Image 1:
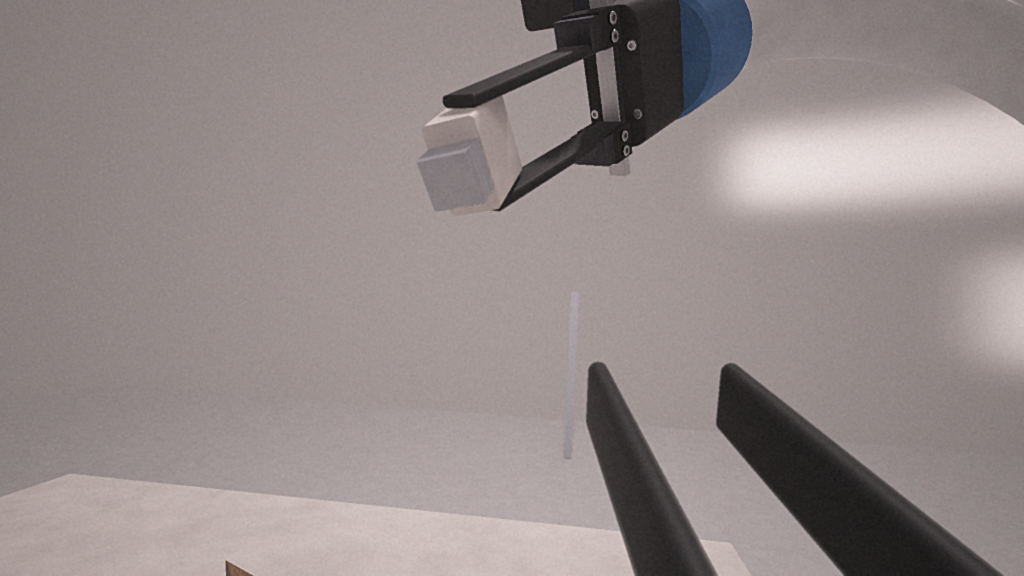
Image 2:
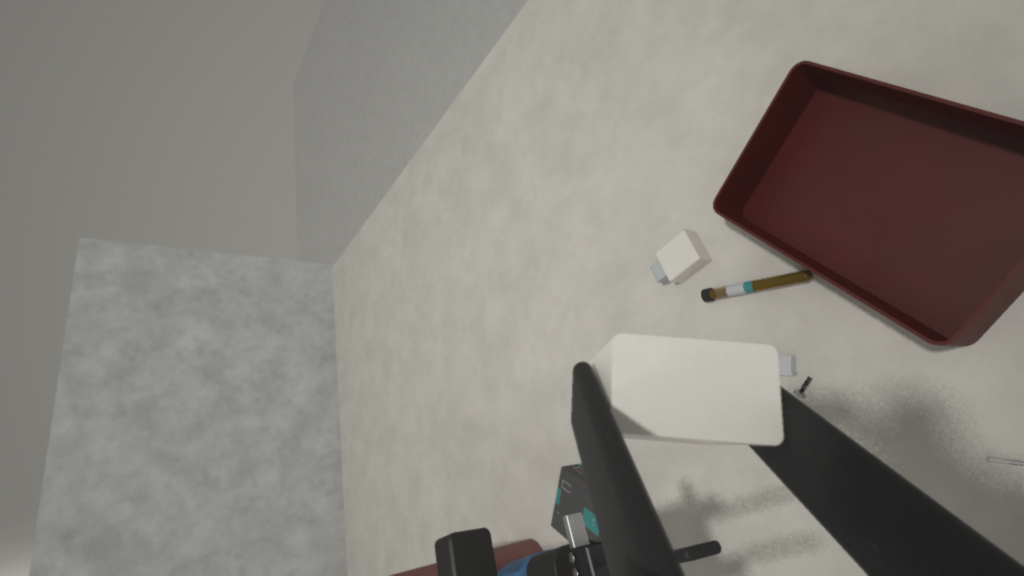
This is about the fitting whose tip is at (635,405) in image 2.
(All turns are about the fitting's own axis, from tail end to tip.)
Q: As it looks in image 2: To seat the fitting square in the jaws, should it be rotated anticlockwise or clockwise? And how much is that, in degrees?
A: 4° anticlockwise
